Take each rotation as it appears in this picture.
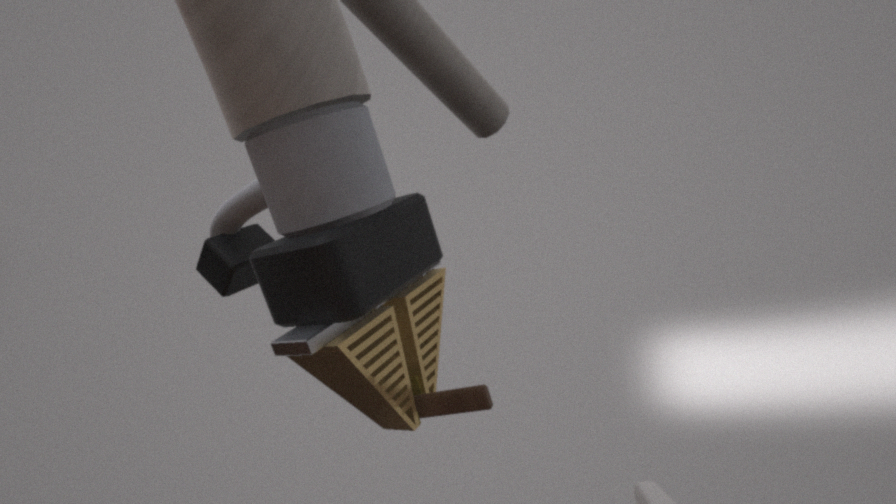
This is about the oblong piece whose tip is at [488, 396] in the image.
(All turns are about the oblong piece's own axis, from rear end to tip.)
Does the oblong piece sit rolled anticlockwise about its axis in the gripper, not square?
No
